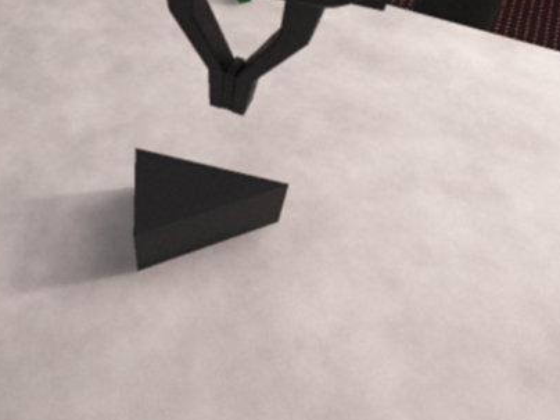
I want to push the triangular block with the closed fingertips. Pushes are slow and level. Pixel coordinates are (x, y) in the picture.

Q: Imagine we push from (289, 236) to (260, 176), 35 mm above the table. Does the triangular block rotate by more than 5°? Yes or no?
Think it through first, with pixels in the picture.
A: In the picture, it goes mostly up.
The center of mass is at (185, 206). Projected to the push's height, it's at (185, 194).
The push's line passes right of the center of mass.
Pushing up, right of the center of mass, turns it counterclockwise.
Answer: Yes
